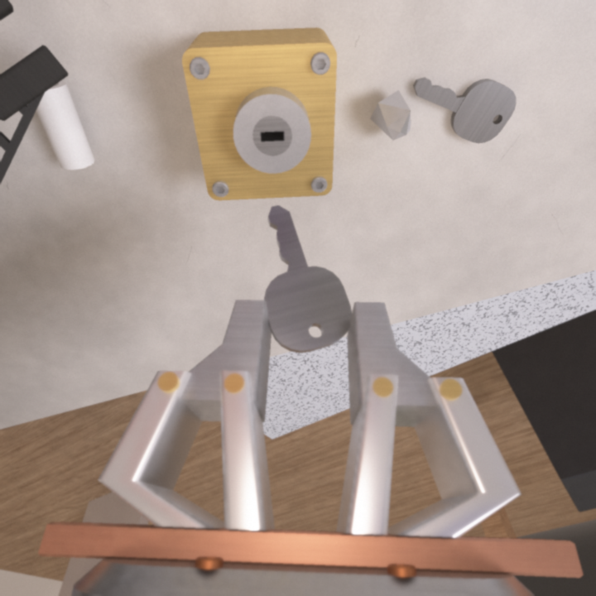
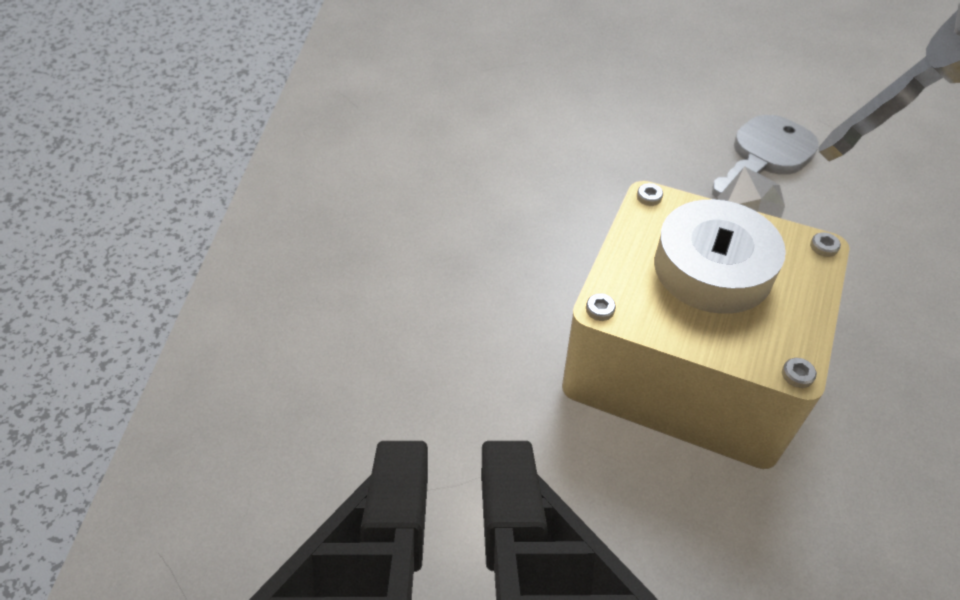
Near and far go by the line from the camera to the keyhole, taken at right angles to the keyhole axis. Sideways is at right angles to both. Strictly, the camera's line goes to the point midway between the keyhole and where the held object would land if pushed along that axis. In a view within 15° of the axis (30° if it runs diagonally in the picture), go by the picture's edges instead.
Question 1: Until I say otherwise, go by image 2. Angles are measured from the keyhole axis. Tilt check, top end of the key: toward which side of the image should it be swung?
Left

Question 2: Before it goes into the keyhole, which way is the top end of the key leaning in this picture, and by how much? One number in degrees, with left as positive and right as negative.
-29°

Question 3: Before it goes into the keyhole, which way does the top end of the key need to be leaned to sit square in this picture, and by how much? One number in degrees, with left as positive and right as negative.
29°

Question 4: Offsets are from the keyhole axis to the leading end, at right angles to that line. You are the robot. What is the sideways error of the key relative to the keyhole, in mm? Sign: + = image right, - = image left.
+11.7 mm

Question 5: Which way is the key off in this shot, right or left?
It's off to the right.

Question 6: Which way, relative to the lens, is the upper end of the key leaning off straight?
Away from the lens

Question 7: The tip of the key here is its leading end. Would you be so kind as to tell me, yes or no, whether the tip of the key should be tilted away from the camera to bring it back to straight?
Yes
